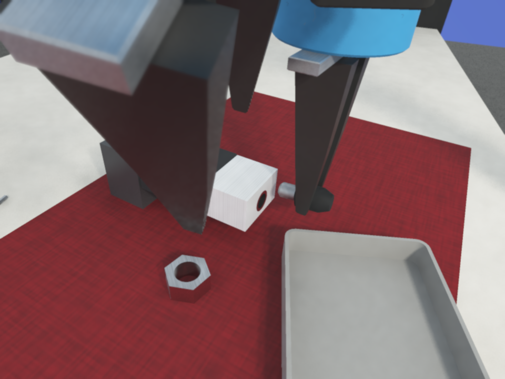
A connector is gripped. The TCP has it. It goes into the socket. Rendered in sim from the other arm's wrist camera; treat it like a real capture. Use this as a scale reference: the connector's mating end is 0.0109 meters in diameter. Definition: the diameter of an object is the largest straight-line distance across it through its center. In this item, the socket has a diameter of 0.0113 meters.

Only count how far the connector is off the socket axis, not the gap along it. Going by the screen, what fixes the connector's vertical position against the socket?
Bring it lower
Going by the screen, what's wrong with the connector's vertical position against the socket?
It's high
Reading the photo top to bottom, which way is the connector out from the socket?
Toward the top
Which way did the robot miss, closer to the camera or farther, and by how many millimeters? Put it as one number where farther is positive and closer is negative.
+5.1 mm
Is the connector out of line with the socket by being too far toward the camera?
No
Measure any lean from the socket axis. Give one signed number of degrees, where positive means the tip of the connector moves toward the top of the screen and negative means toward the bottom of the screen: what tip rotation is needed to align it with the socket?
4
